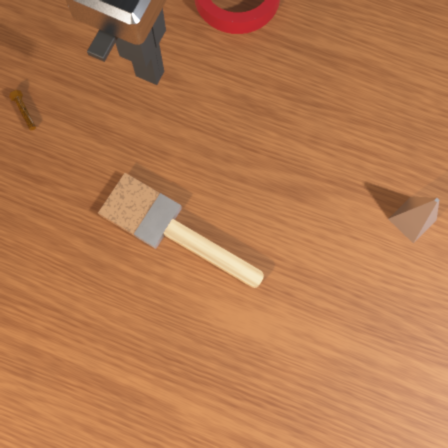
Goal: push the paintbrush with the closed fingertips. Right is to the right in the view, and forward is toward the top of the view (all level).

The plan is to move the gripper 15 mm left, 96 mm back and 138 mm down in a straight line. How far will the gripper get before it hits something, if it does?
About 148 mm
